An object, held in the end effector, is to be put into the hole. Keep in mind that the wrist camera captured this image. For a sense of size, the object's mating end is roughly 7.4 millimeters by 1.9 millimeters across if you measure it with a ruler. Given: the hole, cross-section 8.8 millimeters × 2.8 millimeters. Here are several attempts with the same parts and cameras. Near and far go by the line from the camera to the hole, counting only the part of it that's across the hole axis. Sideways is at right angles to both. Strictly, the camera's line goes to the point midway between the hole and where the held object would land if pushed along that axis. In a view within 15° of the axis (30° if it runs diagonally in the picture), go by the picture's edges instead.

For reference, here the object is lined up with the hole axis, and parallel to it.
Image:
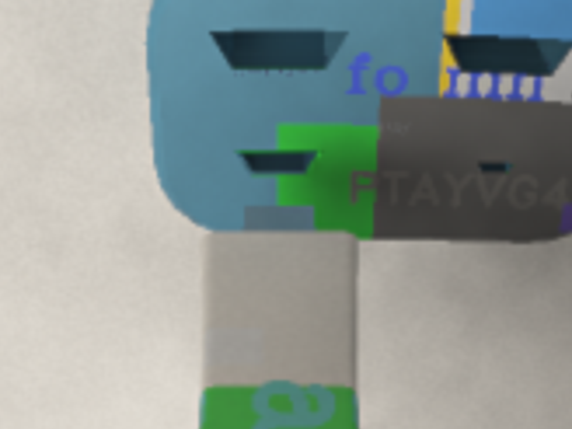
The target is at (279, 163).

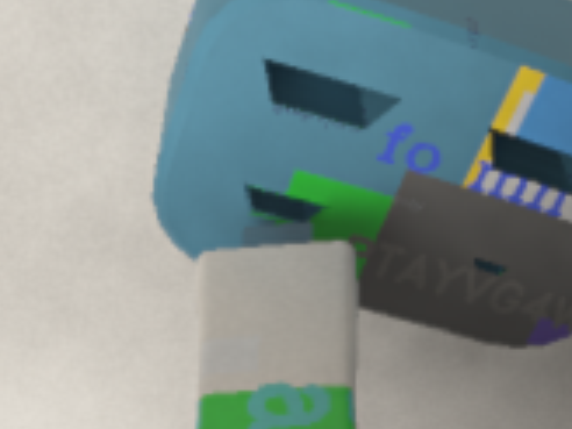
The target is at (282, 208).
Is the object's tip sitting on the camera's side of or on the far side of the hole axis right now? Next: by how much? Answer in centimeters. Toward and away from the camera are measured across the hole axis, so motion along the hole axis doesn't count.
far side, 0.1 cm
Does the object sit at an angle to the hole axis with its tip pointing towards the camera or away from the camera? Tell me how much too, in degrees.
away, 3°
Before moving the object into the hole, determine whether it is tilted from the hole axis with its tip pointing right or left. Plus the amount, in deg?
0°
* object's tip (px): (278, 231)
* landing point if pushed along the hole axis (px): (278, 217)

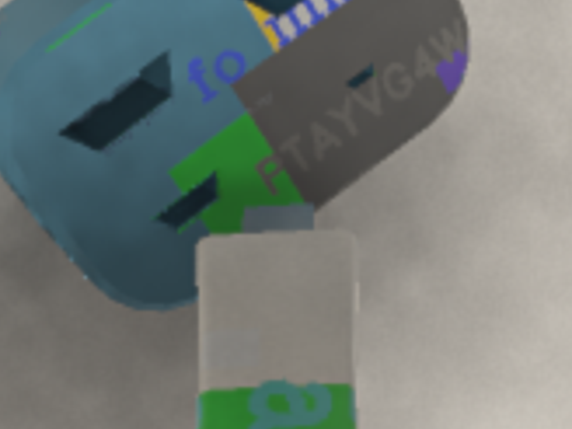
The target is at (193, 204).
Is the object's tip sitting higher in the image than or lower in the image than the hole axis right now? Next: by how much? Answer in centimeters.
higher, 0.1 cm
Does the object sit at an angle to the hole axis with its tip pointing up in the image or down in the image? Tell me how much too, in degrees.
up, 14°
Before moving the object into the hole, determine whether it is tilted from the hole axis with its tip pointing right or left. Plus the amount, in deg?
right, 24°
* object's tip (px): (279, 212)
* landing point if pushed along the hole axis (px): (240, 186)

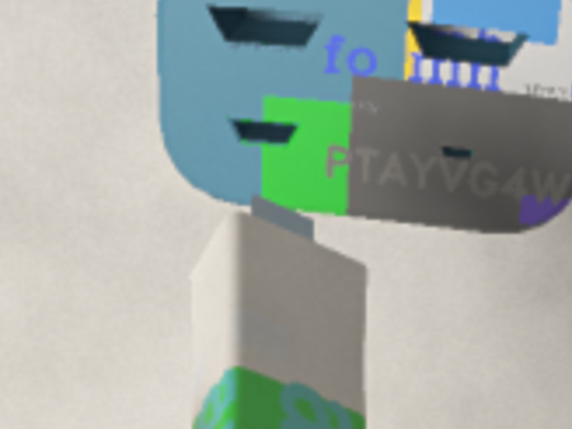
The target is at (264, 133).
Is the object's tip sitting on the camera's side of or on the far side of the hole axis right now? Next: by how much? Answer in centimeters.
camera's side, 0.5 cm
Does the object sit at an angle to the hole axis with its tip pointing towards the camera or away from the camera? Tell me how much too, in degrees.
towards, 1°
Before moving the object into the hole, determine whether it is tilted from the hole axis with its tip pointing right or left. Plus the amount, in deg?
left, 14°
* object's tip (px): (279, 212)
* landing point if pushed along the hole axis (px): (325, 122)

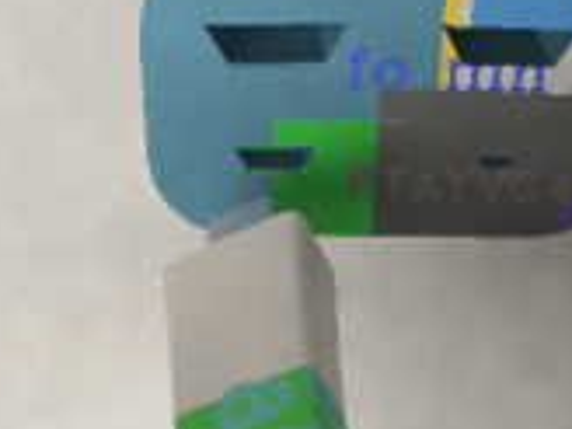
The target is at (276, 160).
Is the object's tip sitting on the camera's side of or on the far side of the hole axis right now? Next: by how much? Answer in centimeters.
far side, 0.2 cm
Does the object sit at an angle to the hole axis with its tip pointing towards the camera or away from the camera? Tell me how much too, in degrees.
0°
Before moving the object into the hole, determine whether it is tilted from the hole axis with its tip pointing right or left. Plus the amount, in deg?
left, 2°
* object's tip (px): (241, 213)
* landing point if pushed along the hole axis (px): (241, 176)

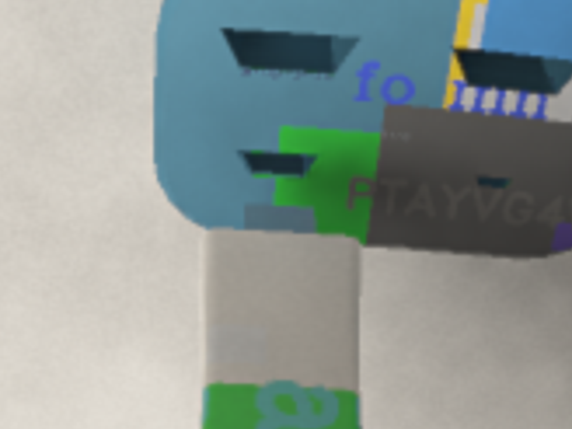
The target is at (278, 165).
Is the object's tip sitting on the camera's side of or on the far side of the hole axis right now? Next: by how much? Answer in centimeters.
0.0 cm
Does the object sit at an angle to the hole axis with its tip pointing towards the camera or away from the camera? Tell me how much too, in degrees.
0°
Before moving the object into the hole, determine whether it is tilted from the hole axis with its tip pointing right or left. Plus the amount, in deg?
0°
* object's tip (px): (279, 212)
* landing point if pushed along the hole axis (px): (279, 164)

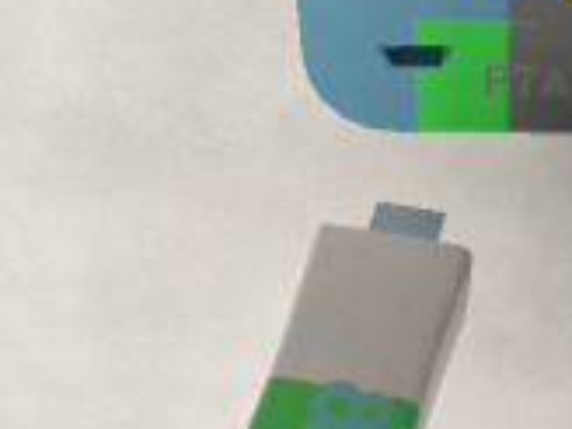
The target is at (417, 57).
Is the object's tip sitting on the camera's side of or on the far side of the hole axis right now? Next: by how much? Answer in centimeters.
far side, 0.5 cm
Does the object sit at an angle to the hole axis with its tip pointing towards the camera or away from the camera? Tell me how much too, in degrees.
towards, 1°
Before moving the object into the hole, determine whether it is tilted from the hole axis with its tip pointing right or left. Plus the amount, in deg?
right, 8°
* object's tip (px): (411, 213)
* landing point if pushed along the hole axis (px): (419, 91)

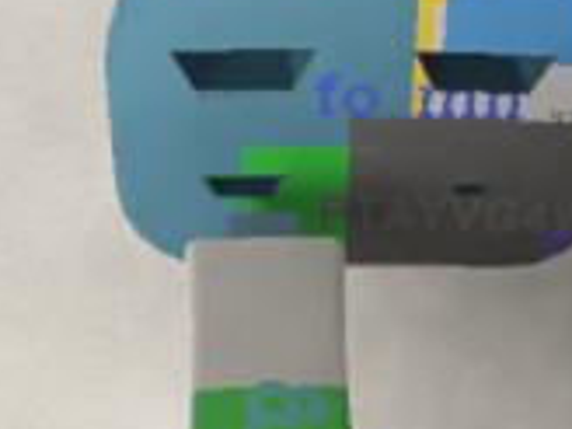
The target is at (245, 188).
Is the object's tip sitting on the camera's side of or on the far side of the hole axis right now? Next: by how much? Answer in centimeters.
far side, 0.2 cm
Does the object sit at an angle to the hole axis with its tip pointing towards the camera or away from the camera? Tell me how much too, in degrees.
away, 1°
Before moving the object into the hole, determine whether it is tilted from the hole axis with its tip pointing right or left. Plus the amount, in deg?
left, 1°
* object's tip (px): (262, 220)
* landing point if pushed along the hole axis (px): (262, 201)
